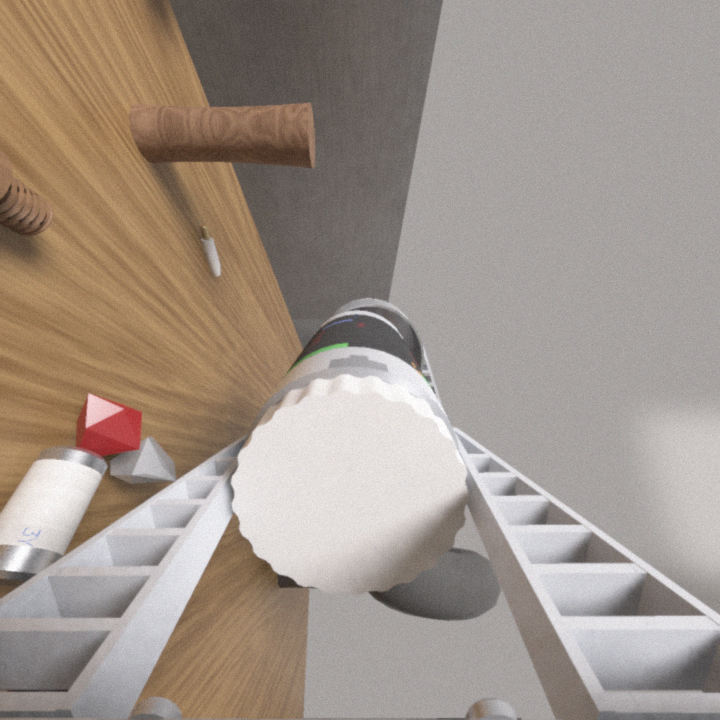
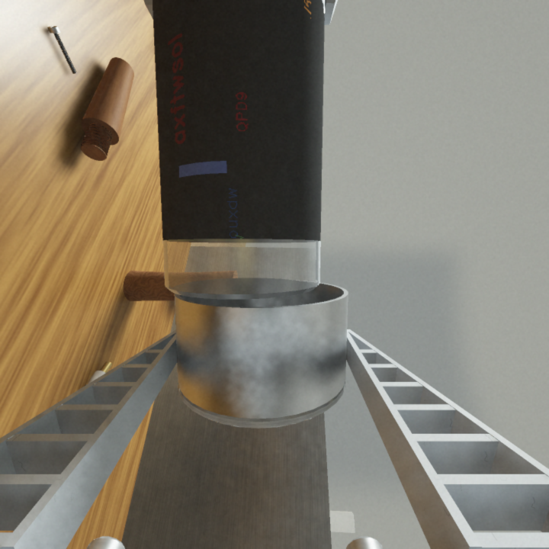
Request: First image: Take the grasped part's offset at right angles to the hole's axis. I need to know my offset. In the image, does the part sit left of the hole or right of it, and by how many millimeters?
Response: Left of it, 7.8 mm
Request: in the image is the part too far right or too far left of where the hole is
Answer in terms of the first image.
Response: too far left
